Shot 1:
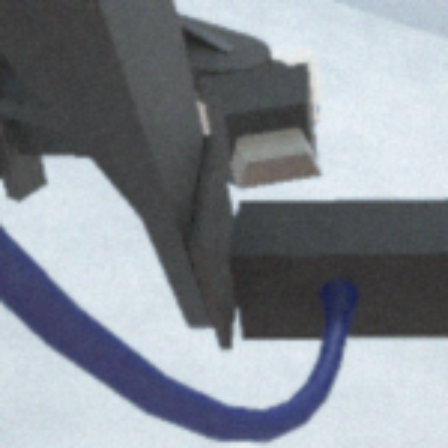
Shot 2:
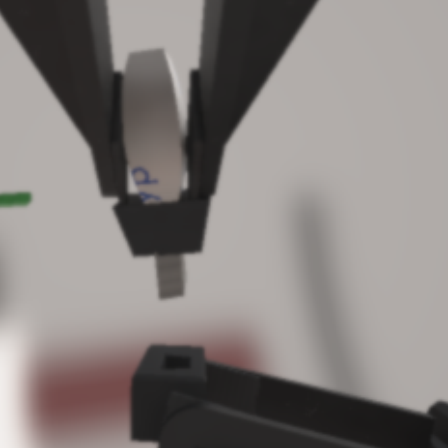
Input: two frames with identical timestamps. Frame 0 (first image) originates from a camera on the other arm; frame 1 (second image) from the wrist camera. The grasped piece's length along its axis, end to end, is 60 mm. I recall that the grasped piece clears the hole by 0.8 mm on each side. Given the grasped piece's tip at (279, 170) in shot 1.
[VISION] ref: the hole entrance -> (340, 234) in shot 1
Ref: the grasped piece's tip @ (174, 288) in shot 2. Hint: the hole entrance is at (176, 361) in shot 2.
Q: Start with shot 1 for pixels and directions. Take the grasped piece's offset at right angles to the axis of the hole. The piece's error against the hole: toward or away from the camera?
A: Away
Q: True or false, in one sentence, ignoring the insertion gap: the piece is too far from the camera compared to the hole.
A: True, it is too far from the camera.
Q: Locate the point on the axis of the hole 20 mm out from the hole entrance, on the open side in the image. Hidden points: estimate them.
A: (342, 172)
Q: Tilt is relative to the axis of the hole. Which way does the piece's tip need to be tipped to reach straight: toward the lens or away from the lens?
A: Away from the lens, by 7°.
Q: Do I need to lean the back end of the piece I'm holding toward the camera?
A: Yes.
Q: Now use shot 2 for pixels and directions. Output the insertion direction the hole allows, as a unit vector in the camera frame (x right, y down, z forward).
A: [-0.01, 0.99, -0.11]
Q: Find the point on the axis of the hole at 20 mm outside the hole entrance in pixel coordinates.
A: (176, 289)
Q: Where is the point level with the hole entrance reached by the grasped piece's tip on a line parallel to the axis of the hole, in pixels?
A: (173, 372)
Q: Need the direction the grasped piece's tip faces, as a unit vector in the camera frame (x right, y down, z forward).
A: [0.11, 0.99, 0.12]
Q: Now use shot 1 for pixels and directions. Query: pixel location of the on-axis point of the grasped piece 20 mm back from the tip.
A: (264, 129)
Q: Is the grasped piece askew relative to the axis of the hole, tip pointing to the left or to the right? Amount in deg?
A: right, 13 deg
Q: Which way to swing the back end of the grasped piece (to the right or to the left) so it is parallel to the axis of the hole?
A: right
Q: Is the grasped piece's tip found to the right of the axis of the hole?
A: no
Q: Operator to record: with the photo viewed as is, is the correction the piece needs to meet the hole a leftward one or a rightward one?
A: Rightward
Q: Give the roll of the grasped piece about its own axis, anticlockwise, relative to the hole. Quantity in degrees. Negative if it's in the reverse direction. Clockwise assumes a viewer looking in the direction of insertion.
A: -2
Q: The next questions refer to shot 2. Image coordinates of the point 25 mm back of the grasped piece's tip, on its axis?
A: (164, 195)
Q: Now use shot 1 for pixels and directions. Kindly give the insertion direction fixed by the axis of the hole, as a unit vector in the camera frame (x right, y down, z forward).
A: [0.00, 0.67, -0.74]
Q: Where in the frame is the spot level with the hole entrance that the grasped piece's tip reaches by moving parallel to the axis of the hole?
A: (270, 235)
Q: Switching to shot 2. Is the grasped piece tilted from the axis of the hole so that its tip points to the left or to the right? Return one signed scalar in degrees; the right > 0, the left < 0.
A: +6
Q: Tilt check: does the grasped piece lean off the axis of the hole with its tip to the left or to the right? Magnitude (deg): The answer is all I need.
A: right, 6 deg
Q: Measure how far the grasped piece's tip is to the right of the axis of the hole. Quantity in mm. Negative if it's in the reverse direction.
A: -1
